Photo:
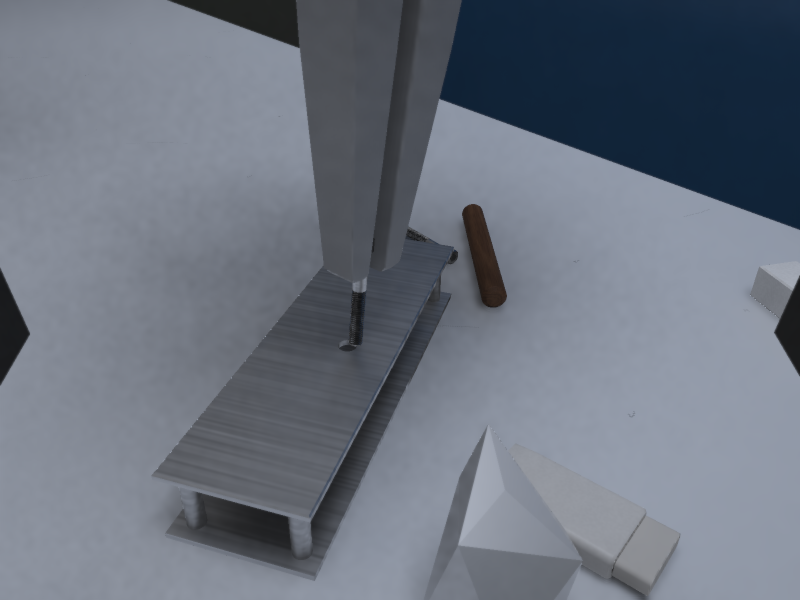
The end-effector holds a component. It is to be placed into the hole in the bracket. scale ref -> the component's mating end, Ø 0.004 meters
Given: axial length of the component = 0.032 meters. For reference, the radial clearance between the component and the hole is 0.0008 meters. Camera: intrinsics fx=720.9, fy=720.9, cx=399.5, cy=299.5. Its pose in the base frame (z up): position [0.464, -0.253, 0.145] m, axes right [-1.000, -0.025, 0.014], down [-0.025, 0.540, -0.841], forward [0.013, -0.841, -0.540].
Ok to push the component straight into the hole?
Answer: Not yet. Swing the component's tail end 5° to the left and 5° toward the viewer, pivoting on its bottom. Move the component 2 mm to the left and 2 mm away from the viewer. Then push it straight in.
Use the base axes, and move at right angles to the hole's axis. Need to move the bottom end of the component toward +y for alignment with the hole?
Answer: no
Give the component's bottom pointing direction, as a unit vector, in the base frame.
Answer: [0.08, 0.10, -0.99]
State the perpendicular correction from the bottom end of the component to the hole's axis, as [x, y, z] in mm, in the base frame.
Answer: [2.5, -2.2, 0.0]
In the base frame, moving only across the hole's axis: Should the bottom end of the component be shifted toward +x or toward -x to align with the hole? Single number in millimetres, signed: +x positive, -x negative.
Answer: 2
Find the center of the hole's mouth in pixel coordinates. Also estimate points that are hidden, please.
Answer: (347, 345)
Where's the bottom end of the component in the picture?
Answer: (355, 342)
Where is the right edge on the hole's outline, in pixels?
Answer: (357, 345)
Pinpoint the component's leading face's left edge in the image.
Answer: (348, 342)
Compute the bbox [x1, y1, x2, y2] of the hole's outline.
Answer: [338, 340, 357, 351]
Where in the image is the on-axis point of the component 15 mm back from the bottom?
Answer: (358, 295)
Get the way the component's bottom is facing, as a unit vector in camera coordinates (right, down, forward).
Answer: [-0.09, 0.89, 0.45]
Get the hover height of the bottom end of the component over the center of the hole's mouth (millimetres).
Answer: 3 mm
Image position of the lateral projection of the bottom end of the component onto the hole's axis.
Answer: (347, 338)
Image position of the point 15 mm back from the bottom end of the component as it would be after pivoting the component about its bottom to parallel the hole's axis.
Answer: (354, 298)
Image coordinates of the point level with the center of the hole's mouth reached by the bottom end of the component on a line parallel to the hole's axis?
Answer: (355, 350)
